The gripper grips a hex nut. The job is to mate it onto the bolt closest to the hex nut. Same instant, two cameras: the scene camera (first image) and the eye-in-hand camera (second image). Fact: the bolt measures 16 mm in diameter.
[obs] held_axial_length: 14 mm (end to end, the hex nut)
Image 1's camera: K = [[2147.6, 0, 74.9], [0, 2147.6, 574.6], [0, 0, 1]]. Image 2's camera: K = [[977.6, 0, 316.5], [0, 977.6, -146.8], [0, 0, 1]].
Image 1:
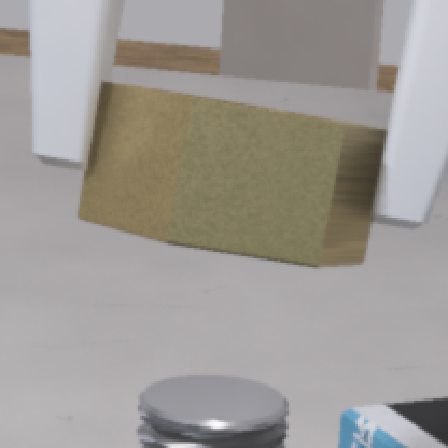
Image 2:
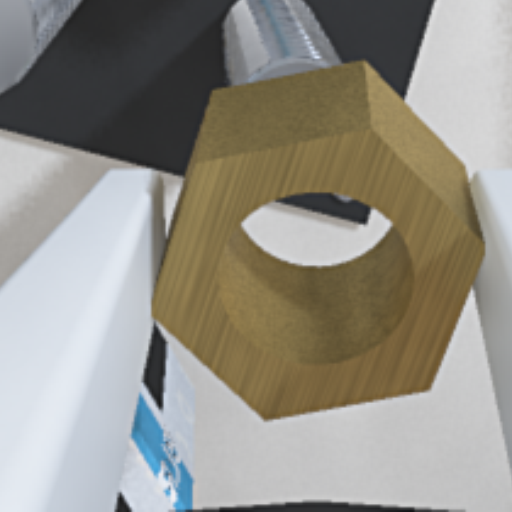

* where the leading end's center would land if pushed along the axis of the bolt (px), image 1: (212, 391)
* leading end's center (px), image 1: (221, 242)
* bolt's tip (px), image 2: (298, 125)
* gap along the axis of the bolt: 1.6 cm
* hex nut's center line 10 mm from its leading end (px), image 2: (316, 254)

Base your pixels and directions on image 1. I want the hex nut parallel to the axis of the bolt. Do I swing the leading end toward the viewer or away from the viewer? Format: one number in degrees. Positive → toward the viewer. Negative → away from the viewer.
-11
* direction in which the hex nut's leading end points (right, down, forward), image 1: [-0.17, 0.96, 0.23]
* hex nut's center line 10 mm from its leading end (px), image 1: (239, 142)

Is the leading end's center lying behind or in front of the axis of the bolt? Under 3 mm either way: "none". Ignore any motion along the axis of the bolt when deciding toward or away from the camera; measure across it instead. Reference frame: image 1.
none

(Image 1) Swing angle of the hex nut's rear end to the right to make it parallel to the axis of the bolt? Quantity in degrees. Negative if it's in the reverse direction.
-7

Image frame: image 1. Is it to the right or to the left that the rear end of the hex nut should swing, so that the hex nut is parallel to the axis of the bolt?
left
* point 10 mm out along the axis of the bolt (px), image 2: (307, 153)
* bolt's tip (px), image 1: (214, 397)
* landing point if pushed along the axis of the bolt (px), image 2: (301, 141)
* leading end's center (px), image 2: (316, 191)
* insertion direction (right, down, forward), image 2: [-0.11, -0.02, 0.99]
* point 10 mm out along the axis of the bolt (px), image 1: (219, 303)
